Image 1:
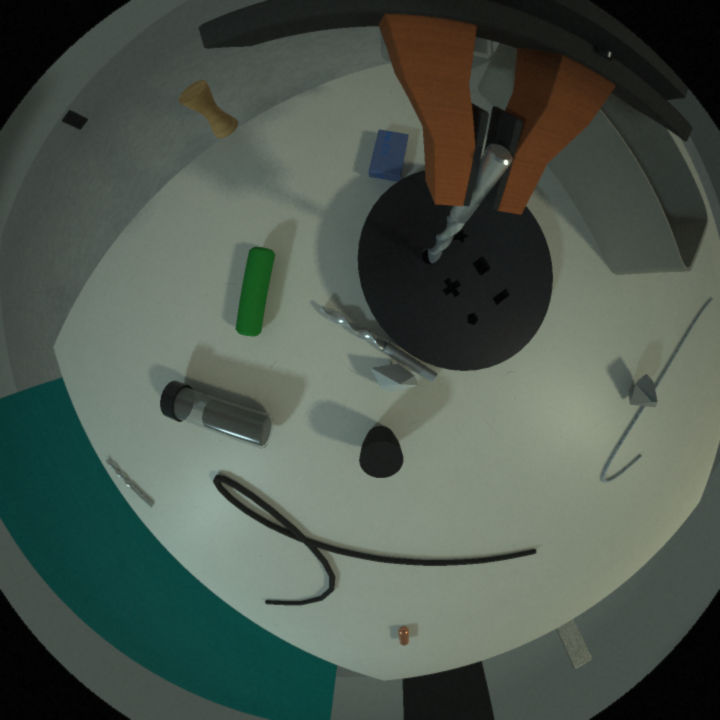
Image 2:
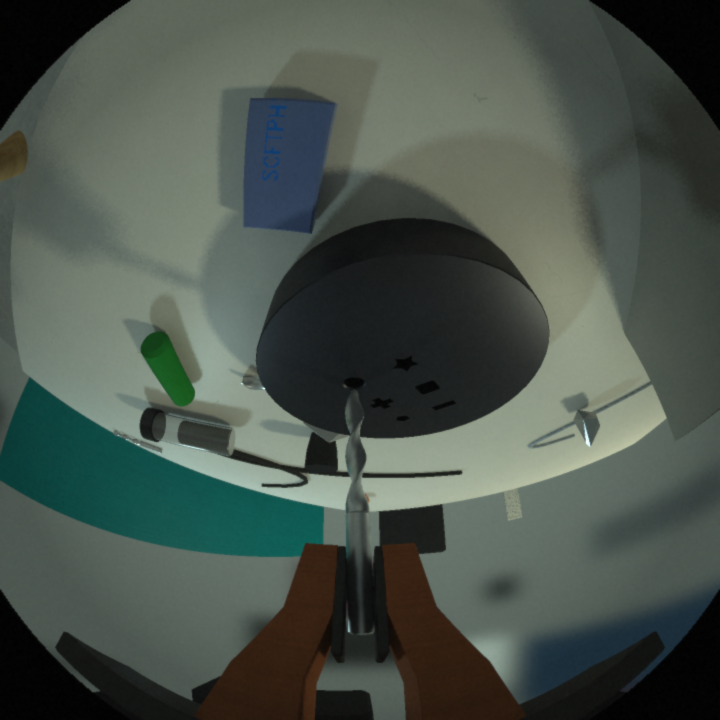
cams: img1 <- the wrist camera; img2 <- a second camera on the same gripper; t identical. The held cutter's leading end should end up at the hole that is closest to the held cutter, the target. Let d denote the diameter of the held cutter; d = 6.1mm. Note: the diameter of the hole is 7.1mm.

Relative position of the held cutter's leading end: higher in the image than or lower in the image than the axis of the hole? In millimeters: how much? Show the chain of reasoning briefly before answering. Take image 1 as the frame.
Leading end at (431, 257), hole at (429, 256)
Gap along the axis ≈ 3.8 mm
Pushed straight in, it lands at (429, 258)
Its miss has a component of 2.4 px toward the bottom of the picture
Scale that way ≈ 2.06 px/mm
Offset = 2.4 / 2.06 = 1.2 mm
Answer: lower, 1.2 mm
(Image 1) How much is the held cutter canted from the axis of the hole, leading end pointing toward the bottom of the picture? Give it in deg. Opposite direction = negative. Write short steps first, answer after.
Leading end at (431, 257)
50 mm back along its center line: (469, 199)
If it were straight, that would be at (469, 223)
The difference has a component of 25.7 px toward the top of the picture
At about 3.23 px/mm, that's 25.7 / 3.23 = 8.0 mm
Its back end leans asin(8.0 / 50) = 9° that way, so its leading end points toward the bottom of the picture
Answer: 9
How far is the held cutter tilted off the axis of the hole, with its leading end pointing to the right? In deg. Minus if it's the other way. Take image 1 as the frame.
-1
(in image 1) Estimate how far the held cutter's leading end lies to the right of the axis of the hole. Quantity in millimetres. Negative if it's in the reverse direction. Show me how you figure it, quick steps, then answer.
Leading end at (431, 257), hole at (429, 256)
Gap along the axis ≈ 3.8 mm
Pushed straight in, it lands at (429, 258)
Its miss has a component of 0.2 px to the right
Scale that way ≈ 2.09 px/mm
Offset = 0.2 / 2.09 = 0.1 mm
Answer: 0.1
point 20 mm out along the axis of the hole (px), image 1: (439, 246)
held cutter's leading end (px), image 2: (354, 395)
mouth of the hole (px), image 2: (354, 383)
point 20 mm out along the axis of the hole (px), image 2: (354, 439)
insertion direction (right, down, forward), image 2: [-0.01, -0.80, 0.60]
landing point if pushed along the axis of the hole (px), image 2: (354, 385)
